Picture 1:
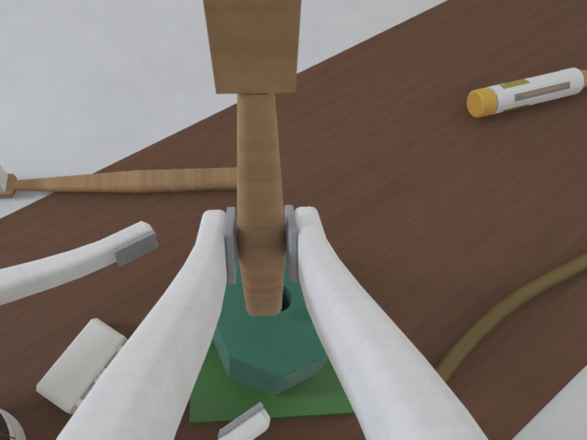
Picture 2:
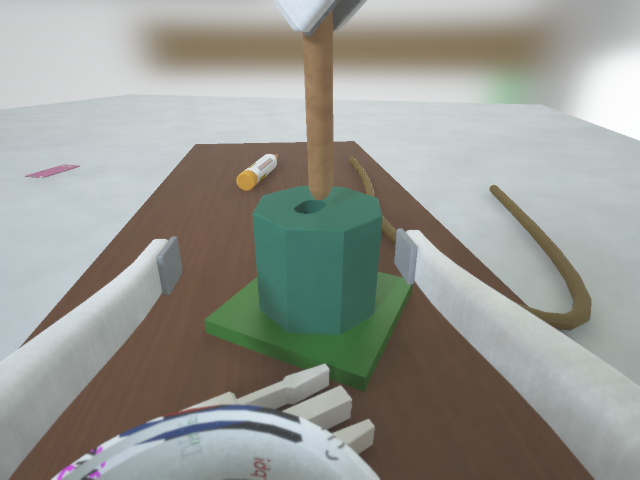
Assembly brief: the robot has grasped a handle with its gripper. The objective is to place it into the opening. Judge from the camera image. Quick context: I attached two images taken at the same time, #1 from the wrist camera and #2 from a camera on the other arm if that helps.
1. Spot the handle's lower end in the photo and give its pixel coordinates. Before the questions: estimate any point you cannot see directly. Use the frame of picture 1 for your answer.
(264, 310)
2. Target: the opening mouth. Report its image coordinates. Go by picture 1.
(270, 298)
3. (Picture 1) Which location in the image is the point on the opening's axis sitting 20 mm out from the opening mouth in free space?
(275, 278)
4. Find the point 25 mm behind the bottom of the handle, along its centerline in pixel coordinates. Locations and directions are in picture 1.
(263, 284)
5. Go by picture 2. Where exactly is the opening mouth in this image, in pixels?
(310, 206)
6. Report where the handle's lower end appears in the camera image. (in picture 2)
(321, 196)
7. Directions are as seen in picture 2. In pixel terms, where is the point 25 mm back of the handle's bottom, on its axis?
(320, 123)
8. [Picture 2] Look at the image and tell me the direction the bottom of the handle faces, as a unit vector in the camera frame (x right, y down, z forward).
[0.03, 0.87, 0.50]
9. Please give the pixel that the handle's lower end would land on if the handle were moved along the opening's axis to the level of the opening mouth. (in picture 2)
(321, 211)
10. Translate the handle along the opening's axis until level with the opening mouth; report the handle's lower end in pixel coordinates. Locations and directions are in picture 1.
(263, 315)
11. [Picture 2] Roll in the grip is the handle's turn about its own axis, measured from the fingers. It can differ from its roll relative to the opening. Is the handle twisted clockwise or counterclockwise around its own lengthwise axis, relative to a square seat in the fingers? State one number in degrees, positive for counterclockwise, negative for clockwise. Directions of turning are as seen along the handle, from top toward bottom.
0.0
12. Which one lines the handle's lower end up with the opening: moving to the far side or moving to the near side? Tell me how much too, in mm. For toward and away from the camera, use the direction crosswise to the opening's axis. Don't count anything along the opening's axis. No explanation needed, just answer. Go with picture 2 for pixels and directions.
5 mm to the far side
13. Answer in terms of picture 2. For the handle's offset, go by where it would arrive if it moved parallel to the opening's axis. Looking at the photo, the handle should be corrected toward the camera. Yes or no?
No
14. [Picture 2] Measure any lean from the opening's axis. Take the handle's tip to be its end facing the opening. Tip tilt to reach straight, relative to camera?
3.7° toward the camera.
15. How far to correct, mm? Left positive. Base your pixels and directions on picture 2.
4 mm
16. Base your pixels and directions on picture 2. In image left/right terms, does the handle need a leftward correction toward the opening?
Yes
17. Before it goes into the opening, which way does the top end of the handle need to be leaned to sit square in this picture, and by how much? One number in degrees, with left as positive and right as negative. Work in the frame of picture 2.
-1.9°
